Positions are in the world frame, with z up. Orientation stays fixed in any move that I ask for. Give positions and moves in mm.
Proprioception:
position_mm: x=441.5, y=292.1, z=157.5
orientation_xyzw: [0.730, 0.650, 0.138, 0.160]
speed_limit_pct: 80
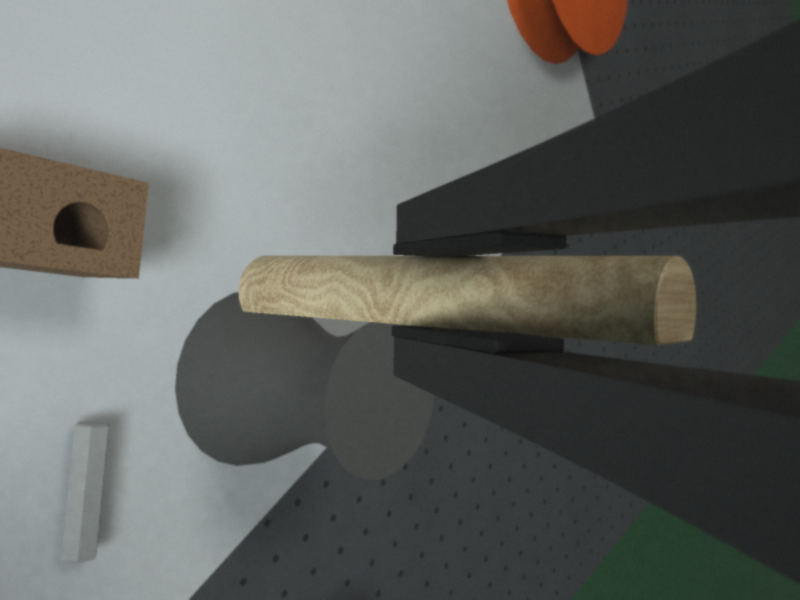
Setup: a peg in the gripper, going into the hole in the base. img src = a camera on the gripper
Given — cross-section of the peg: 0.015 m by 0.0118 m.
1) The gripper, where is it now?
x=441.5, y=292.1, z=157.5

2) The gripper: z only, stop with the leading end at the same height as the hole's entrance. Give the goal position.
x=441.5, y=292.1, z=78.6

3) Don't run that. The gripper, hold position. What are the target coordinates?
x=441.5, y=292.1, z=157.5
